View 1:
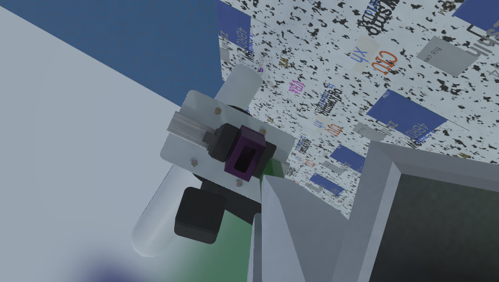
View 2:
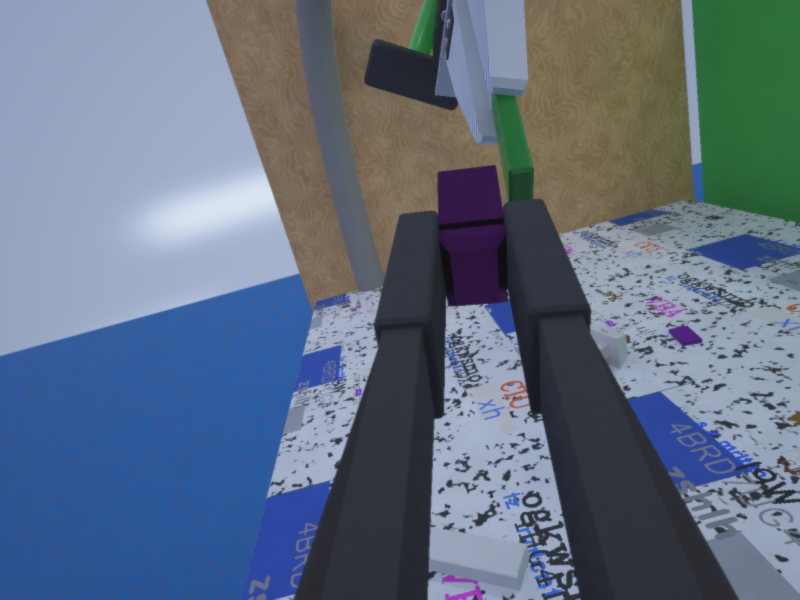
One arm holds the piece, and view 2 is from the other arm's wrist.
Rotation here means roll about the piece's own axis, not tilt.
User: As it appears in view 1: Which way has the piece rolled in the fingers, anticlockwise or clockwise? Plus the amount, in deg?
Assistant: Clockwise, 14°

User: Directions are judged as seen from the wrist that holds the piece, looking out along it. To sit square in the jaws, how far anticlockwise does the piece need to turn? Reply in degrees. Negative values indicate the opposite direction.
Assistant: 14
